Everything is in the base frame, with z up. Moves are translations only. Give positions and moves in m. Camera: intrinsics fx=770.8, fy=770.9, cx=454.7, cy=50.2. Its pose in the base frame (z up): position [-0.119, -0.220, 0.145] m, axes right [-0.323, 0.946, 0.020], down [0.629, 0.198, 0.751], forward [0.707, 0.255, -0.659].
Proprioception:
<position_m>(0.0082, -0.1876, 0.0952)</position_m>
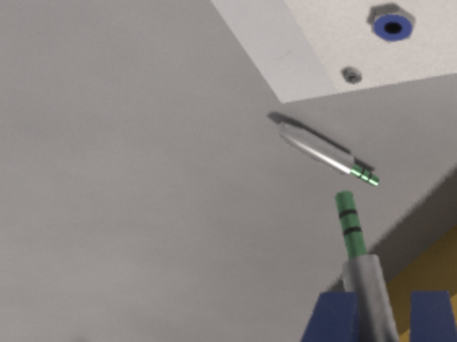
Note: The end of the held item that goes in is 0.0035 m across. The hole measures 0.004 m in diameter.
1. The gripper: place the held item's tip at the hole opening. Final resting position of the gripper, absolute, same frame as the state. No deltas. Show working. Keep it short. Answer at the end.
Now at (0.0082, -0.1876, 0.0952)
Move by (-0.0096, 0.0059, -0.0359)
x: 0.0082 - 0.0096 = -0.0014
y: -0.1876 + 0.0059 = -0.1817
z: 0.0952 - 0.0359 = 0.0593
So: (-0.0014, -0.1817, 0.0593)
